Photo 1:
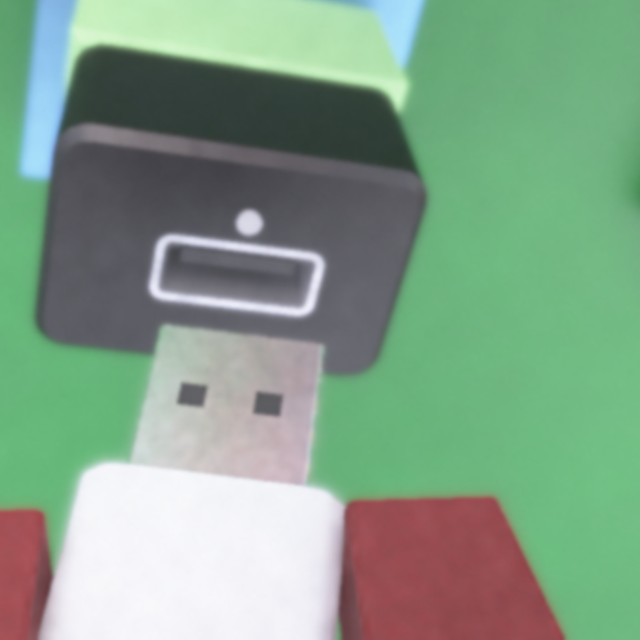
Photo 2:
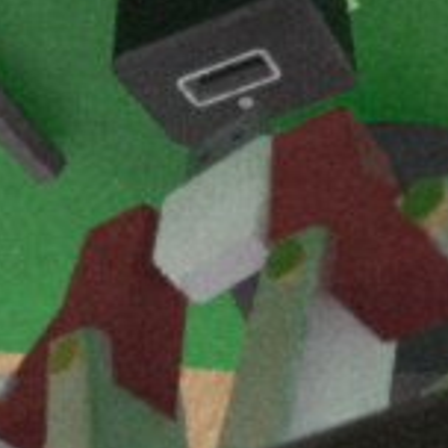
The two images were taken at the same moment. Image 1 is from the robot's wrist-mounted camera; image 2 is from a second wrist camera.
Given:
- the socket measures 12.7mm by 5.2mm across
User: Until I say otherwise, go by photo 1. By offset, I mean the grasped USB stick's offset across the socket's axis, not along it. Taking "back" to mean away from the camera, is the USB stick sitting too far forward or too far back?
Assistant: too far forward
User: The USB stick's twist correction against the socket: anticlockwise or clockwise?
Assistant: The twist correction is clockwise.
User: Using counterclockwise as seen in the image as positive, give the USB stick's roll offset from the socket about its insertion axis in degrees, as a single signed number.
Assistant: 9
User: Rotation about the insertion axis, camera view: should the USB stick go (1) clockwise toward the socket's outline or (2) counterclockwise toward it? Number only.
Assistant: 1
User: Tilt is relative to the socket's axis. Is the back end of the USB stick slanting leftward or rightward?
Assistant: It slants leftward.
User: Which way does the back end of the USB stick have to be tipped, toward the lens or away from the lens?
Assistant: Toward the lens
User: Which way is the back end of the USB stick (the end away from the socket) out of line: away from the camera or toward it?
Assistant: Away from the camera
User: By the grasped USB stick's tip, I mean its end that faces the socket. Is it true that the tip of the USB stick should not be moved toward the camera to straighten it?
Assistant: Yes
